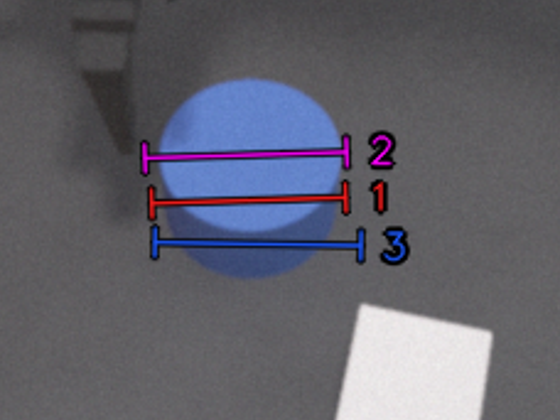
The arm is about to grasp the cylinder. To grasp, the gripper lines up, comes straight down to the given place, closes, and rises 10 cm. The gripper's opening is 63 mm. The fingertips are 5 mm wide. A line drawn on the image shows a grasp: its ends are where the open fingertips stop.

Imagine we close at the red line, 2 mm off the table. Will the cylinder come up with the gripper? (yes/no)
yes
